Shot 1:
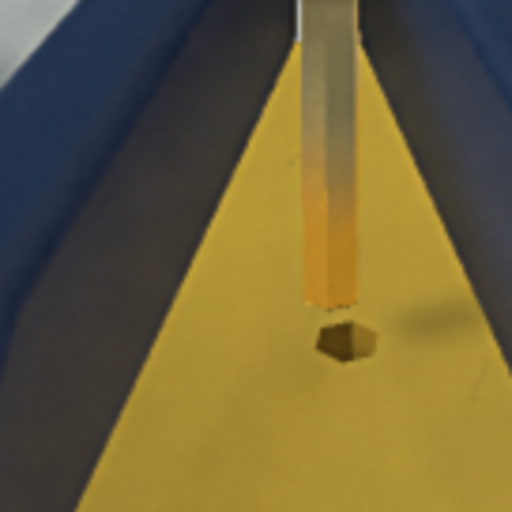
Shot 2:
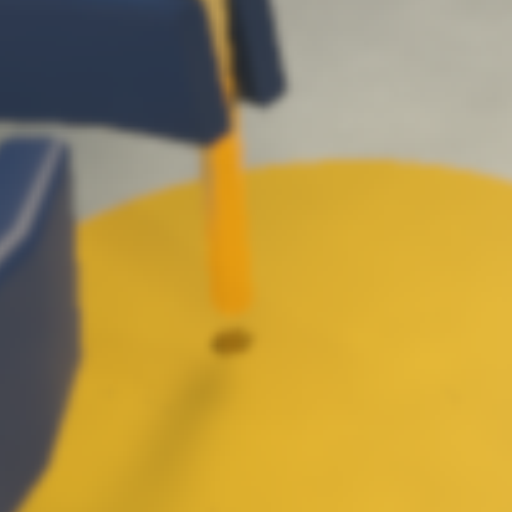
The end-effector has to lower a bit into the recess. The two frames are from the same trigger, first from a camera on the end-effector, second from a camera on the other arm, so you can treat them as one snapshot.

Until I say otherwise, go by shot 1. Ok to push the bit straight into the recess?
No. Tilt the bit's tail end 5.4° nearer to the camera, pivoting on its lower end. Move the bit 1.5 mm to the right. Then push it straight in.
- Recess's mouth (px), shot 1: (347, 341)
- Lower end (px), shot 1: (331, 297)
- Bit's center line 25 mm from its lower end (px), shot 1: (329, 55)
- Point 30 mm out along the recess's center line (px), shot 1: (348, 68)
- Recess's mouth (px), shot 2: (232, 342)
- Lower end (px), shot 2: (232, 305)
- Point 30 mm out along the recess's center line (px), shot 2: (200, 159)
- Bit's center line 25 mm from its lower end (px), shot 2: (220, 156)
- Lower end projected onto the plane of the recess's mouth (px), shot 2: (238, 335)
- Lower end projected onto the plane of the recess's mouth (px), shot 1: (331, 343)
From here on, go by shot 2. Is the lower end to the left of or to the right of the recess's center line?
Right
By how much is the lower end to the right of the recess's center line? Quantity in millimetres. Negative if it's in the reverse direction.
0.9
